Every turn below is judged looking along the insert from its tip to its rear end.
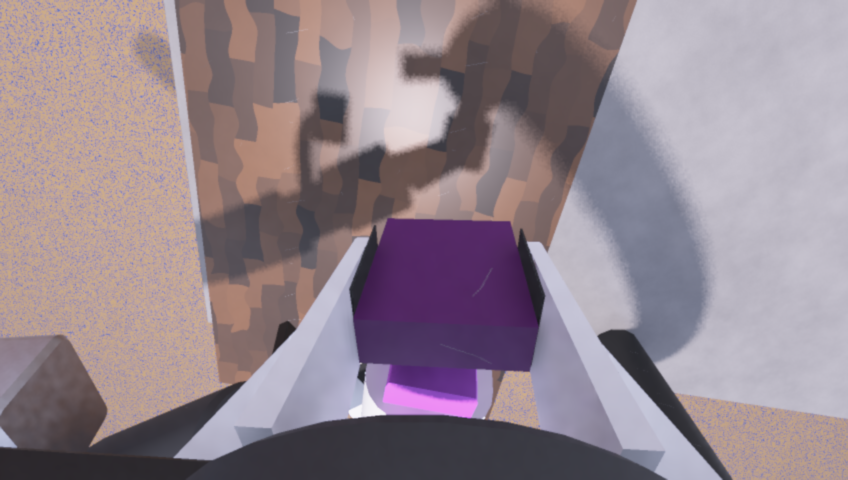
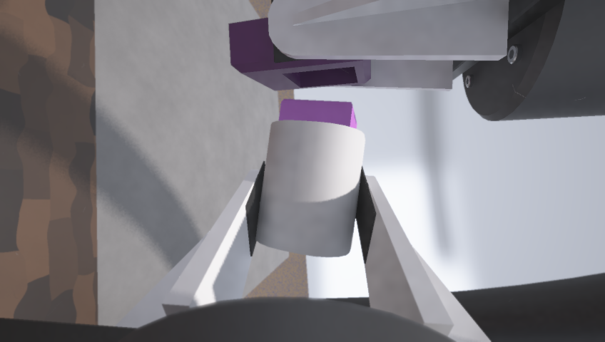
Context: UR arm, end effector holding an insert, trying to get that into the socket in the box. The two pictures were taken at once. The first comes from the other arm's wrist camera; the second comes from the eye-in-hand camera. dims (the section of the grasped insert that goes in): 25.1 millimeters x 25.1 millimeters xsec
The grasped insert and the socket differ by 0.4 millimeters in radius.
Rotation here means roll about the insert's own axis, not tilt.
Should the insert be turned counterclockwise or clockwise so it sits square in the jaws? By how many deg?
13 degrees counterclockwise

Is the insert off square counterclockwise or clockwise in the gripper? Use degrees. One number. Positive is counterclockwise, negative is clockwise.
-13
